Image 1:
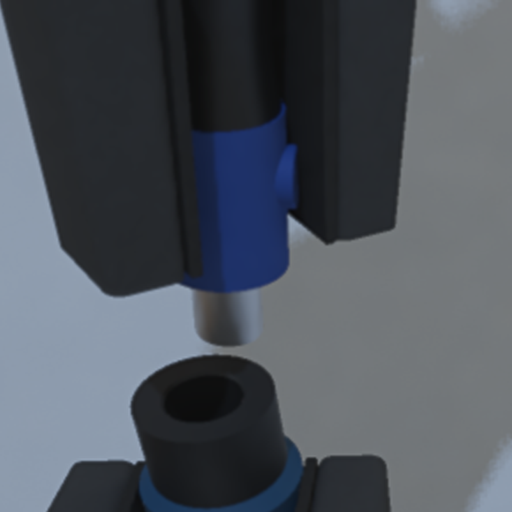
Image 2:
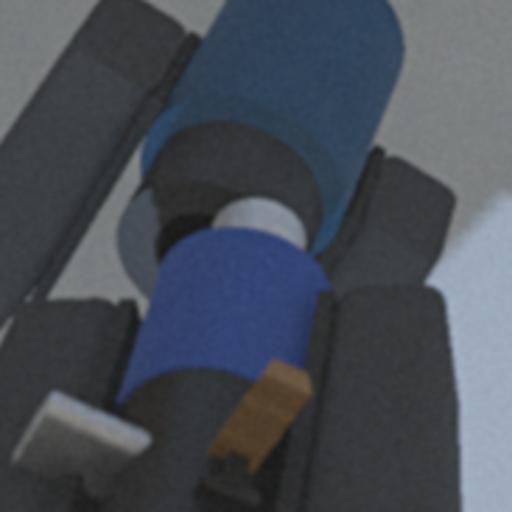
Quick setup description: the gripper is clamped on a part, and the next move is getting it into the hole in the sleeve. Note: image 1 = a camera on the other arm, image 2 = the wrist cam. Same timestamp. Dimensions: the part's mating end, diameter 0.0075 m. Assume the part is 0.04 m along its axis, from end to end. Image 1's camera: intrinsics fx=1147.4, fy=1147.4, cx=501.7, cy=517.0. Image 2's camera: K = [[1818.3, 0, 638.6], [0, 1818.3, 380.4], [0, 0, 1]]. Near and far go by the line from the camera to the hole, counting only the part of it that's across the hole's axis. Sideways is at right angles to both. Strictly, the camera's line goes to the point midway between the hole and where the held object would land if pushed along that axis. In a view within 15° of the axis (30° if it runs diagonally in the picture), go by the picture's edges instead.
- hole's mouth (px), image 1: (203, 396)
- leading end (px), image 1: (229, 329)
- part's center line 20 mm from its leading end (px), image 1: (217, 156)
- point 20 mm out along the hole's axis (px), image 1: (163, 231)
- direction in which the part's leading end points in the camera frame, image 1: [-0.09, 0.76, 0.64]
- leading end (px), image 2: (260, 235)
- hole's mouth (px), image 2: (206, 257)
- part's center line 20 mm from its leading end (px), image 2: (221, 394)
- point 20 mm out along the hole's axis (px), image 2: (131, 410)
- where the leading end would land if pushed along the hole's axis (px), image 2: (270, 212)
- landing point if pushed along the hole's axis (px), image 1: (234, 354)
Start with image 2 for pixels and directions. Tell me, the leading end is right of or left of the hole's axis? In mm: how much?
3.1 mm right
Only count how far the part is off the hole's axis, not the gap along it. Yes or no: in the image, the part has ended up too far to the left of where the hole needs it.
No
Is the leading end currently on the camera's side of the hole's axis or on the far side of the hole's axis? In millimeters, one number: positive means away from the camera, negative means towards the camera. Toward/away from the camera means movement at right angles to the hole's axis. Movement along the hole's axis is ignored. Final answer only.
-7.3
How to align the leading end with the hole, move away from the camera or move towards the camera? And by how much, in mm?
7.3 mm away
